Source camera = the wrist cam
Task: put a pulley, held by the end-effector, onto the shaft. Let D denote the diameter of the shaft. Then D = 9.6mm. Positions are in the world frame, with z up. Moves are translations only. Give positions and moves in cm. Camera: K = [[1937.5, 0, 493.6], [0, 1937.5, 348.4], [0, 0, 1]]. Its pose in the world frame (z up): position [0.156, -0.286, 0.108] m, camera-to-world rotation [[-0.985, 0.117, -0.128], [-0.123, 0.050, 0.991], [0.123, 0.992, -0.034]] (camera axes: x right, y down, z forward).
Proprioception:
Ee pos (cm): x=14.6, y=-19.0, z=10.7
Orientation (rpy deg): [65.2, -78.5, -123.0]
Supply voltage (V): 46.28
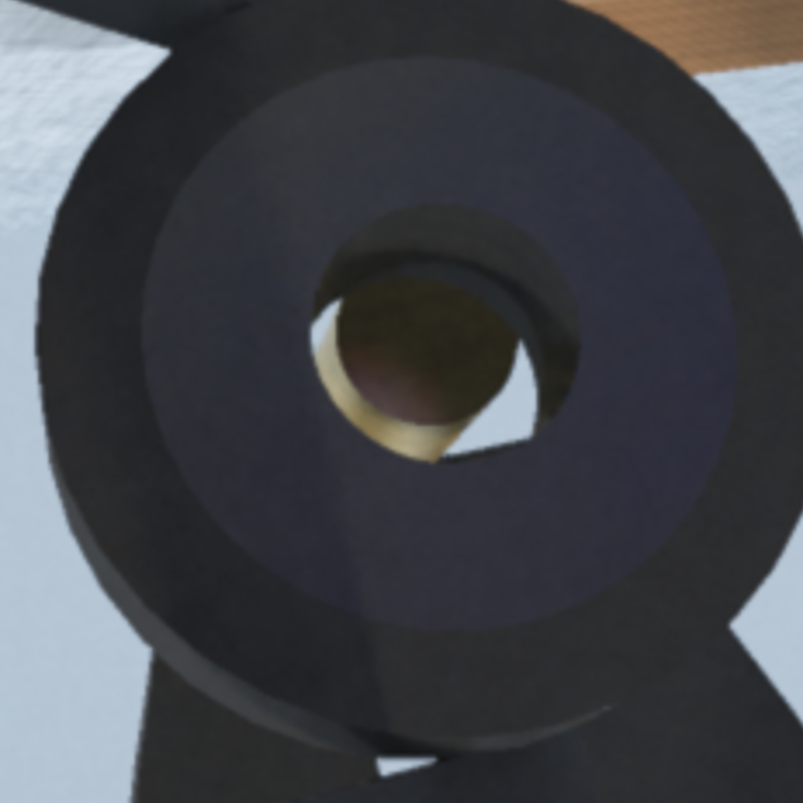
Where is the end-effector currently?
x=14.6, y=-19.0, z=10.7

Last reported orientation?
[65.2, -78.5, -123.0]
